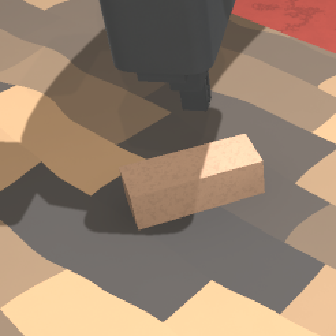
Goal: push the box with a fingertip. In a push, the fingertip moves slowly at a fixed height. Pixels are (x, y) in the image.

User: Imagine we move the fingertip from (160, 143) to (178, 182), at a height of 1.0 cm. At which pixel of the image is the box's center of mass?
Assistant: (193, 180)

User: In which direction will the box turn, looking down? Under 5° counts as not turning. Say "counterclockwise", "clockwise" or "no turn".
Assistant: counterclockwise
